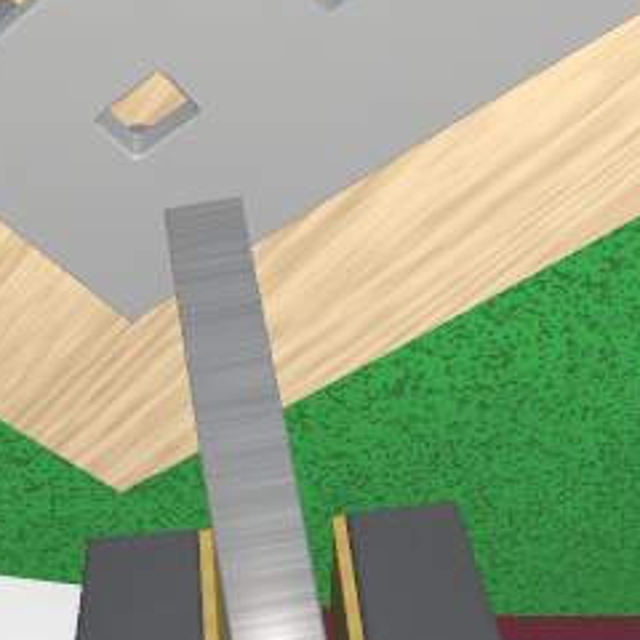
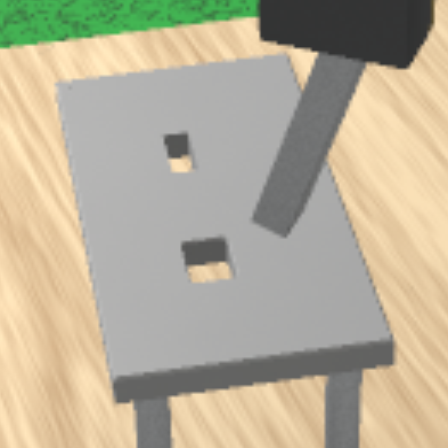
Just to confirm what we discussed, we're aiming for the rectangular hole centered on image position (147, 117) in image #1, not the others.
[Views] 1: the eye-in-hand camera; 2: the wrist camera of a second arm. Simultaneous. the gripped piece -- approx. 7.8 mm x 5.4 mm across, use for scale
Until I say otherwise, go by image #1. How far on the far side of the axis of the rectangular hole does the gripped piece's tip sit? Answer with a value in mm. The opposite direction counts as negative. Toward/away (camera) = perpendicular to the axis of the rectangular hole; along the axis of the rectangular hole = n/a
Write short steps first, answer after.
Image #1: tip at (204, 217), rectangular hole at (147, 117)
Image #2: tip at (277, 214), rectangular hole at (209, 259)
Let g be the gap along the axis, d the offset away from image #1's camera, and s the offset to the right in image #1
s ≈ 5.6 mm
In image #1 it looks 10.1 mm out along the axis: 0.54 g + 0.84 d - 0.05 s = 10.1
In image #2 it looks 5.7 mm out along the axis: 0.77 g - 0.33 d + 0.54 s = 5.7
Solving: g = 6.9 mm, d = 7.9 mm
=> 7.9

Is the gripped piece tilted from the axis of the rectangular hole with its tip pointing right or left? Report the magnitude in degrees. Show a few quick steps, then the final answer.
Tip at (204, 217)
30 mm back along its center line: (253, 502)
If it were straight, that would be at (218, 460)
The difference has a component of 38.9 px right
At about 12.02 px/mm, that's 38.9 / 12.02 = 3.2 mm
Its rear end leans asin(3.2 / 30) = 6° that way, so its tip points left
=> left, 6°

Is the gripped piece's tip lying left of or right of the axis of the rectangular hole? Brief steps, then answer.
Tip at (204, 217), rectangular hole at (147, 117)
Gap along the axis ≈ 6.8 mm
Pushed straight in, it lands at (201, 178)
Its miss has a component of 53.5 px right
Scale that way ≈ 9.56 px/mm
Offset = 53.5 / 9.56 = 5.6 mm
=> right

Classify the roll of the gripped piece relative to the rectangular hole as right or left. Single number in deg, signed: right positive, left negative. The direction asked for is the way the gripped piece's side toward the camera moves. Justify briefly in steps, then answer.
Across its tip, its midline runs from (166, 224) to (241, 211)
Matched to the rectangular hole, that would run from (174, 234) to (234, 200)
So it's rolled about 33° right
=> 33

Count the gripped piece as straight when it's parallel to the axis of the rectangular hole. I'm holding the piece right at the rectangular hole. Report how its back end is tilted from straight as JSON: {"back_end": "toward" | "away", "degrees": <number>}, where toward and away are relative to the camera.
{"back_end": "away", "degrees": 17}
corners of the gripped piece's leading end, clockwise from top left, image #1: (163, 209), (240, 196), (242, 225), (169, 238)
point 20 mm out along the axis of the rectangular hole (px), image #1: (144, 244)
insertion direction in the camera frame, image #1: [-0.07, -0.73, 0.67]
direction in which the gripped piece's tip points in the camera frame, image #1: [-0.16, -0.89, 0.42]
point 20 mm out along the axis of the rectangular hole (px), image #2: (205, 142)
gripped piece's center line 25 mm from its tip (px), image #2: (337, 72)
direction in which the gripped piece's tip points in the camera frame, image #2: [-0.25, 0.66, 0.70]
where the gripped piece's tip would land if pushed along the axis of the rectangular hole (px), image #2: (277, 253)
